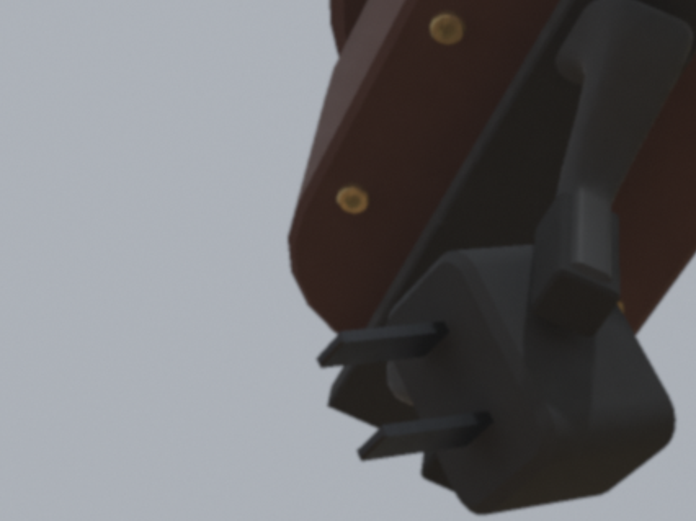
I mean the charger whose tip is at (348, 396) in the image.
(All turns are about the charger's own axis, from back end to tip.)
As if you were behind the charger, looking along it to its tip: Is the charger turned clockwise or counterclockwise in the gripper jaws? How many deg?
counterclockwise, 11°
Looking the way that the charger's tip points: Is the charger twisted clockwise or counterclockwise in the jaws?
counterclockwise
